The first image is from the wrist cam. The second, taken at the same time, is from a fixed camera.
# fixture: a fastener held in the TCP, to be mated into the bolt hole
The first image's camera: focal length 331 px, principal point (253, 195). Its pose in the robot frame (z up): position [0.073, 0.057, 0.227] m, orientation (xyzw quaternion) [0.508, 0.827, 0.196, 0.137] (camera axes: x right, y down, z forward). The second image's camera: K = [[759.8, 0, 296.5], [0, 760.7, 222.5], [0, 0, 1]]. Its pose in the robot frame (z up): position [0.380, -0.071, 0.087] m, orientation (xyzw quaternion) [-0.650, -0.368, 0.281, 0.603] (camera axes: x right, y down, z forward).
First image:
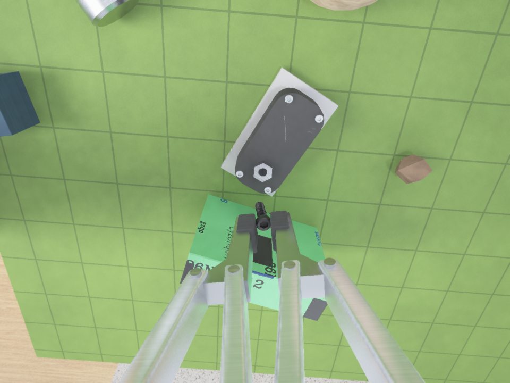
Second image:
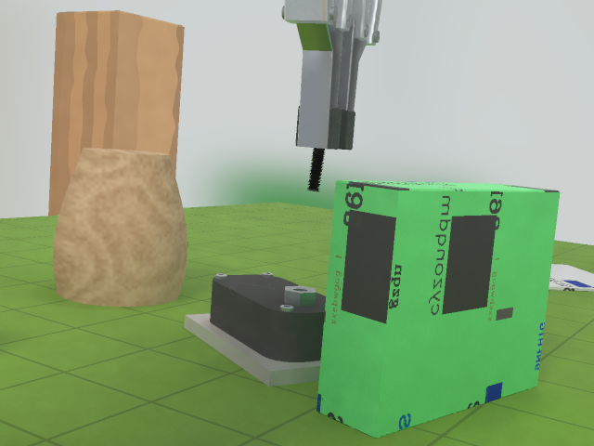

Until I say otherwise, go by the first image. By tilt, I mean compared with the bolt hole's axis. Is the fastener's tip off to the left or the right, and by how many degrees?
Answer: The left, 7°
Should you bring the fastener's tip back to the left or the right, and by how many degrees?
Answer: The right, 7°
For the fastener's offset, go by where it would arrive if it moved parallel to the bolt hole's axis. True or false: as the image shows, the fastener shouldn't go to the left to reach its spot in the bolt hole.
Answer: True
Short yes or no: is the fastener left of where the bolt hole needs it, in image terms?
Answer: Yes
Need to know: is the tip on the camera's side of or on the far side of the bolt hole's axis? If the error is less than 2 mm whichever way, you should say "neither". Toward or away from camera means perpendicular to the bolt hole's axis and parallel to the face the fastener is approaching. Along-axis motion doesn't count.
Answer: Far side
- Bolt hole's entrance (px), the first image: (262, 172)
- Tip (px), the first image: (259, 205)
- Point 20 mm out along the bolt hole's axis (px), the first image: (262, 186)
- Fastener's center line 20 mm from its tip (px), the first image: (264, 224)
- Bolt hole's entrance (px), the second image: (300, 289)
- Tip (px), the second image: (313, 190)
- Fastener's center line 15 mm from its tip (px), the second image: (318, 150)
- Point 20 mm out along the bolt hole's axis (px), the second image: (304, 237)
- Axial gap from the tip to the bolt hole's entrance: 38.0 mm
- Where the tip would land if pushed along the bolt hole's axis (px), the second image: (305, 291)
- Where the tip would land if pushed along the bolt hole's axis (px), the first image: (260, 176)
